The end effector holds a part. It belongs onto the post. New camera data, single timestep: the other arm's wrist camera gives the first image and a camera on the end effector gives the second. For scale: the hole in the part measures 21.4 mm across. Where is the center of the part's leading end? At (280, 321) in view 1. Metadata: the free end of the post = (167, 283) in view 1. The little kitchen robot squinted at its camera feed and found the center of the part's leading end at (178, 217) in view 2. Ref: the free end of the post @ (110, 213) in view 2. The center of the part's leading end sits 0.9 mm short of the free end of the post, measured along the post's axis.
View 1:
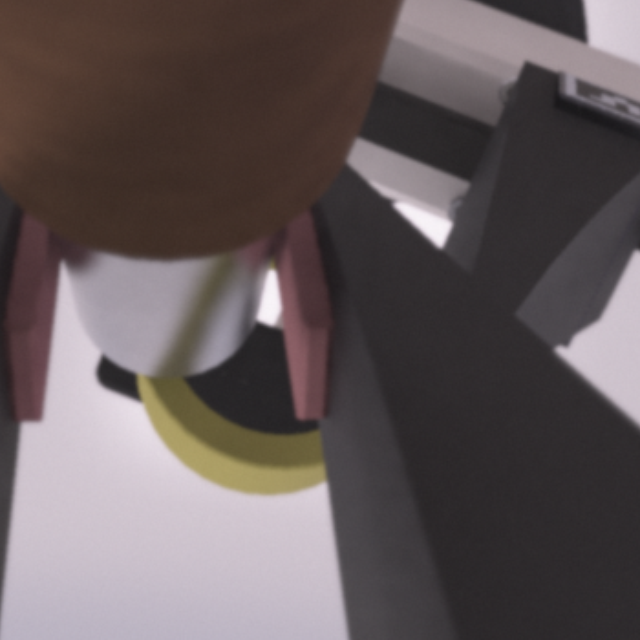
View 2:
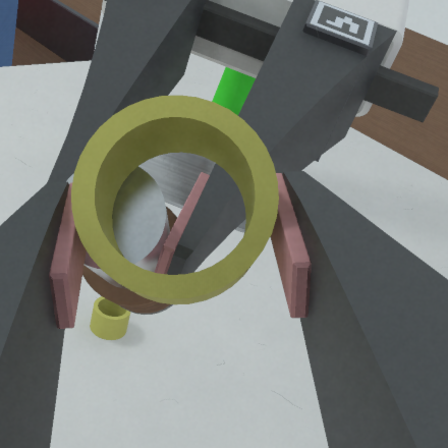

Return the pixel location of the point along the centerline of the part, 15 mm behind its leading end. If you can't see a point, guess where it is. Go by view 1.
(267, 355)
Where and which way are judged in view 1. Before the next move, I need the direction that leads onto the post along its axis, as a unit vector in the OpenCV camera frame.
[-0.01, -0.36, -0.93]
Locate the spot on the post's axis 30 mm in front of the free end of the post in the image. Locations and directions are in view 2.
(83, 171)
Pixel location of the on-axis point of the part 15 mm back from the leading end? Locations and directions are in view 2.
(175, 200)
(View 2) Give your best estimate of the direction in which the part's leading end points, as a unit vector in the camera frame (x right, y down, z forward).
[0.03, 0.19, 0.98]
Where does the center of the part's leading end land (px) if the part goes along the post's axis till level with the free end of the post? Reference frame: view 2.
(178, 218)
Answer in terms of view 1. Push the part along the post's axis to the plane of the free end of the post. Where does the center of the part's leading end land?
(281, 318)
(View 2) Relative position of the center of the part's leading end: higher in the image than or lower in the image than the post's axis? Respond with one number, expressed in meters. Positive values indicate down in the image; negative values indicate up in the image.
0.0008
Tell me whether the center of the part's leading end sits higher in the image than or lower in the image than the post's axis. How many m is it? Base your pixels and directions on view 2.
Lower, 0.0008 m
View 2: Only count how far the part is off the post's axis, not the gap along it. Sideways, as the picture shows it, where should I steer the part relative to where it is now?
Further left
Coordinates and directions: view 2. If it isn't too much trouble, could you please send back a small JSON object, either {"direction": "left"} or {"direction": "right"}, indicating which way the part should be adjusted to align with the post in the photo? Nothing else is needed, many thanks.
{"direction": "left"}
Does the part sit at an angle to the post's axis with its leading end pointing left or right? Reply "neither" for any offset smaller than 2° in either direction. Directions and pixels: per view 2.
neither
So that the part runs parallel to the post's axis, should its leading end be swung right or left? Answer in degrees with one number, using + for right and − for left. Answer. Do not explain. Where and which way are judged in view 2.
-0.9
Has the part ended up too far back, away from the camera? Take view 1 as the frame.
No
